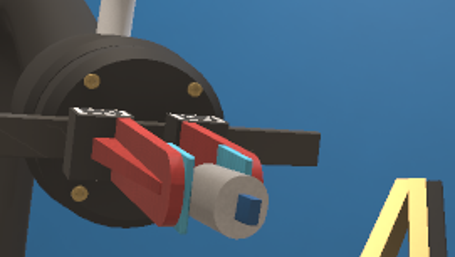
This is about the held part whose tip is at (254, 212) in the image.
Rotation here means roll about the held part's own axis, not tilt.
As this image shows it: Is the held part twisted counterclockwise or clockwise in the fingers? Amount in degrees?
clockwise, 5 deg
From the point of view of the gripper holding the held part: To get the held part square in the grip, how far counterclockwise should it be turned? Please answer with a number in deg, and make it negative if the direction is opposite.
-5
